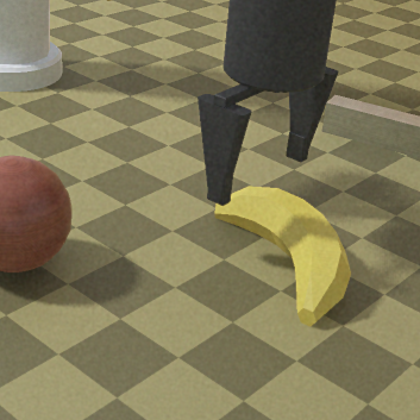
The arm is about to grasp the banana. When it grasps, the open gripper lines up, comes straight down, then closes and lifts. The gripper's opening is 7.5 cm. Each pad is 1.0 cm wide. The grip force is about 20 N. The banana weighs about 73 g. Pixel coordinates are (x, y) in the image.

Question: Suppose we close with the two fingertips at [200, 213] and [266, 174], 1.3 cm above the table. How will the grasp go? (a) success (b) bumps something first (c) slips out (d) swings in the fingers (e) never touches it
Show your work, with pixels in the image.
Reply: Way in: clear.
The fingers overlap it by 0.5 cm from their tips.
They meet a corner or a slope.
That's too steep for friction to hold.
Answer: c
